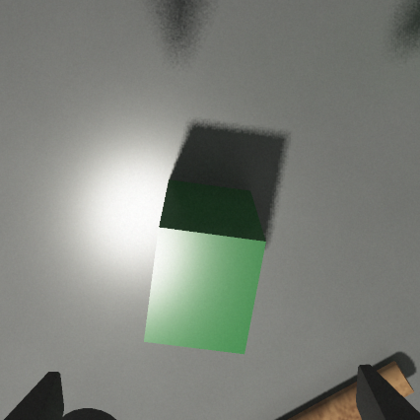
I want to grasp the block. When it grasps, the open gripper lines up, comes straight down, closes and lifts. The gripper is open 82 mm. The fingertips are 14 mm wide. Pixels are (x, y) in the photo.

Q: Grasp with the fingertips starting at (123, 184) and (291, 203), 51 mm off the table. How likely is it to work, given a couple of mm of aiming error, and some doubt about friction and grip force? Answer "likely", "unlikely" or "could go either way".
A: unlikely
